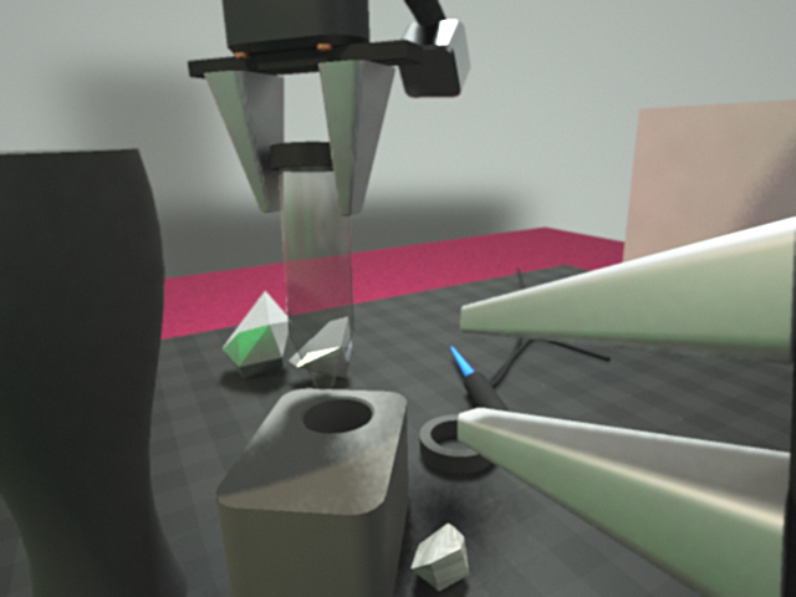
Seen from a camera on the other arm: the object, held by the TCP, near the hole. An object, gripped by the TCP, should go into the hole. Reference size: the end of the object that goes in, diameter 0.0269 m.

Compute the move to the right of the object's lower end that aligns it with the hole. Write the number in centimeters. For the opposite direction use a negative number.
+0.5
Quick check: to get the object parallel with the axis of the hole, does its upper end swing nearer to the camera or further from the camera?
nearer
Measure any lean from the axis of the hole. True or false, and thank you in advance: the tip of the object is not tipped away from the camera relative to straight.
True
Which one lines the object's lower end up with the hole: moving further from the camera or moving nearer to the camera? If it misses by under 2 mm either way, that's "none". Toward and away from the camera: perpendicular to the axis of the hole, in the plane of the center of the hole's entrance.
nearer
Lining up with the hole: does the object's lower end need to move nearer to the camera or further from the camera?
nearer
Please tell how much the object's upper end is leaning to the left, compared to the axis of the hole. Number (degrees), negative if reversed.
-1
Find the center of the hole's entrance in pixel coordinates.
(337, 413)
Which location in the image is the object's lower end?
(324, 387)
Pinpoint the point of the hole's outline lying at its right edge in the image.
(372, 410)
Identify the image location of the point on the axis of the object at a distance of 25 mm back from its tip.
(321, 329)
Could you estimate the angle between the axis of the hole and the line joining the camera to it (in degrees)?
61°
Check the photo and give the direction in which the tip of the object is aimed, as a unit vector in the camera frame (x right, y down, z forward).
[0.02, 0.98, 0.17]
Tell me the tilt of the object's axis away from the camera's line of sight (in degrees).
71°
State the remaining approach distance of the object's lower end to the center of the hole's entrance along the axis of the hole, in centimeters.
0.4 cm
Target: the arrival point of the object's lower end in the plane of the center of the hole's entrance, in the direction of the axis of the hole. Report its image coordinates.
(324, 395)
